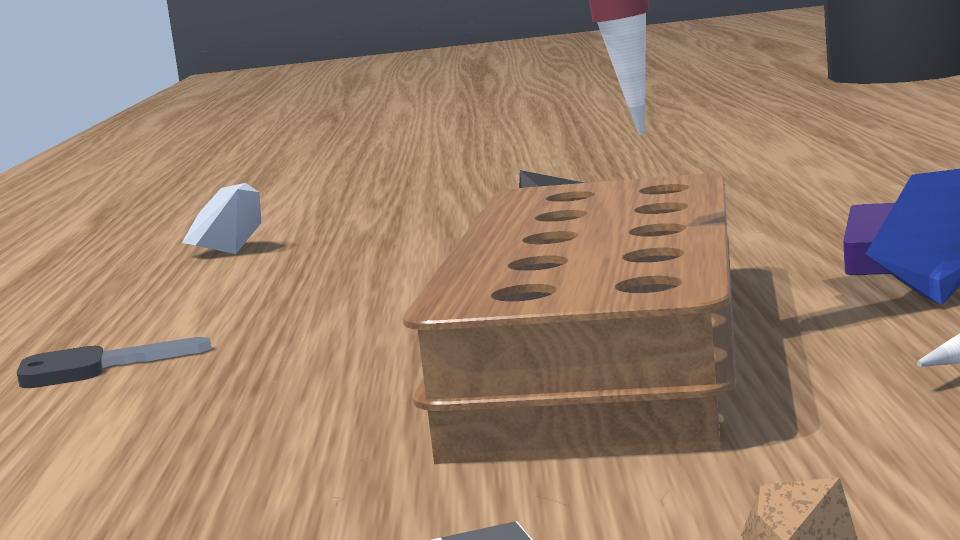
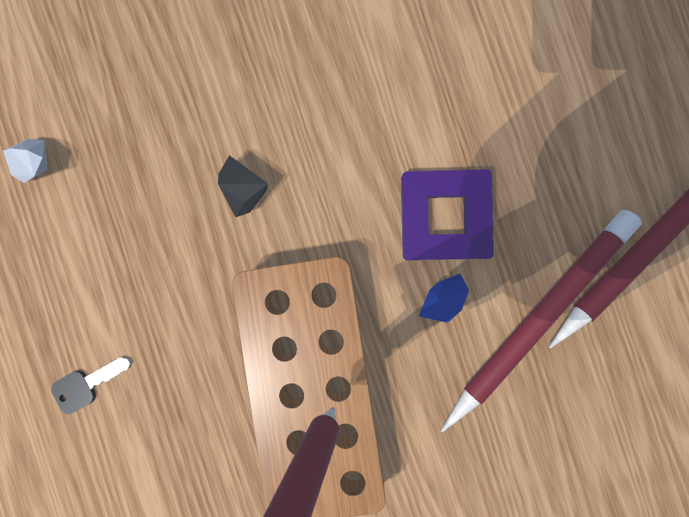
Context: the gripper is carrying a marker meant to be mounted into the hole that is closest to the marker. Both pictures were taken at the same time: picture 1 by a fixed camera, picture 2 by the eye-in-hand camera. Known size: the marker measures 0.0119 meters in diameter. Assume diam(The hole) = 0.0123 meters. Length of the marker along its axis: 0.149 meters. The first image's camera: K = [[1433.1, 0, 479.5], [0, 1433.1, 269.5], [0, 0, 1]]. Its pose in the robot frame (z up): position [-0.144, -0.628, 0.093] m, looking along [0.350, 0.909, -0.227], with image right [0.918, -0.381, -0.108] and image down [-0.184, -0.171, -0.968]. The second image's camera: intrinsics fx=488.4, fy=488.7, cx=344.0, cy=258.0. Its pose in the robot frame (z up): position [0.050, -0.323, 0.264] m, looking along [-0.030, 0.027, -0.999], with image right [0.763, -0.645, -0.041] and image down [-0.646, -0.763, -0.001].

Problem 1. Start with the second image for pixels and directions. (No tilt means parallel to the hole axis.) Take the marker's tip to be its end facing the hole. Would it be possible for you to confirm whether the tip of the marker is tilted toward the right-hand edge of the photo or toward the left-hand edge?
It is tilted toward the right-hand edge.
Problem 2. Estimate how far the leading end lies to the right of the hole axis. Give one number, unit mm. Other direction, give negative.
0
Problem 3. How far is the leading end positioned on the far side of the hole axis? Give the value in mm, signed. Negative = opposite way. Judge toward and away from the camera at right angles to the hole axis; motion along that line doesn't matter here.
3
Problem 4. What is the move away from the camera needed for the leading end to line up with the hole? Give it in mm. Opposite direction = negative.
-3
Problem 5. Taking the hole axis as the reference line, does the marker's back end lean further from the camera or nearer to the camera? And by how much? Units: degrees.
3° further
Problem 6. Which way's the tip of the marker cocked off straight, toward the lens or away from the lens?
Toward
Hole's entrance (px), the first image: [657, 229]
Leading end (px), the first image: [641, 134]
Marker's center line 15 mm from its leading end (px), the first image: [629, 63]
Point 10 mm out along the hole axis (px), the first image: [653, 183]
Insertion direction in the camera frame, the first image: [0.11, 0.97, 0.23]
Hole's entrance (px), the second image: [338, 389]
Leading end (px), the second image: [333, 408]
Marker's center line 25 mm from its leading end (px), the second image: [324, 430]
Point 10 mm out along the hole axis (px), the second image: [337, 394]
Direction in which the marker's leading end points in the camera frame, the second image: [0.12, -0.04, 0.99]
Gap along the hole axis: 21 mm
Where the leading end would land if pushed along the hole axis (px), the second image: [336, 395]
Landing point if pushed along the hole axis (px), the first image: [649, 233]
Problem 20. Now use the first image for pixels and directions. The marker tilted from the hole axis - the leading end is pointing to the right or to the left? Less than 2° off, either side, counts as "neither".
Right
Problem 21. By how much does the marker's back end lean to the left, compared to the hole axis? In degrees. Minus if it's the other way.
5
